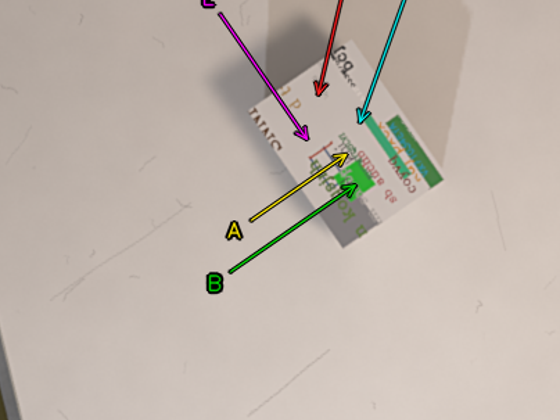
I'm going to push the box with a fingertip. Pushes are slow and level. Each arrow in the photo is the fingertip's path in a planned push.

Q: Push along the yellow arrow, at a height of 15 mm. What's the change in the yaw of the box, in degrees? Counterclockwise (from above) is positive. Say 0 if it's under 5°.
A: 0
